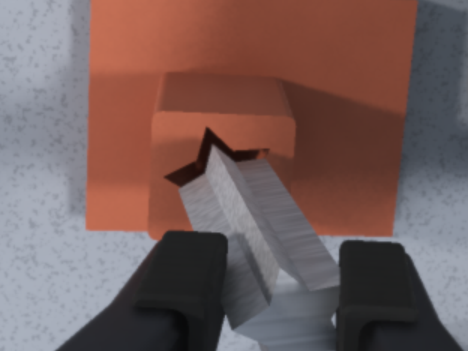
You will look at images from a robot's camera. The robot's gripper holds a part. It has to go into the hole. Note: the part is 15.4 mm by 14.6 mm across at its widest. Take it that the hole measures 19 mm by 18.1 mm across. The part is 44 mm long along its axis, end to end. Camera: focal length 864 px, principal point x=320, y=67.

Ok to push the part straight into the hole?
No. Tilt the part's tail end 9.8° left and 2.3° closer to the camera, pivoting on its leading end. Shift the part 0.7 mm left. Then slide it straight in.
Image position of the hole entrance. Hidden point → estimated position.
x=221, y=178
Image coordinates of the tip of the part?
x=226, y=186
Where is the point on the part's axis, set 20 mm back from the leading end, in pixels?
x=252, y=238
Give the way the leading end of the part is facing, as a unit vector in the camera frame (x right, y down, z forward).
[-0.30, -0.25, 0.92]
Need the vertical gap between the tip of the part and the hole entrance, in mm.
3.8
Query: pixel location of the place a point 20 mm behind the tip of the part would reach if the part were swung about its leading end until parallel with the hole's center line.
x=229, y=236
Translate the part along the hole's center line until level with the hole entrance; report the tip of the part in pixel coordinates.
x=225, y=178
